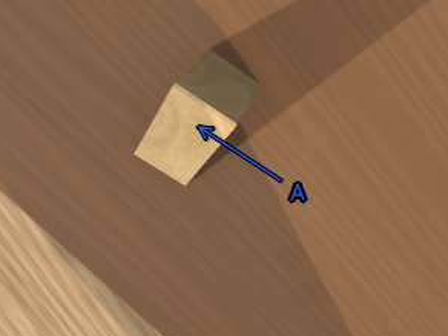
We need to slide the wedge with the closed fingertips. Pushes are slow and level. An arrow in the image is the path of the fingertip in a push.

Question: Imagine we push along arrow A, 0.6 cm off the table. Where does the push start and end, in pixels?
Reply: From [280, 180] to [199, 127]

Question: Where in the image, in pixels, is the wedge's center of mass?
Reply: [198, 117]

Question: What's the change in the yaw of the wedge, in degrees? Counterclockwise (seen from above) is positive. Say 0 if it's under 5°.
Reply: -35
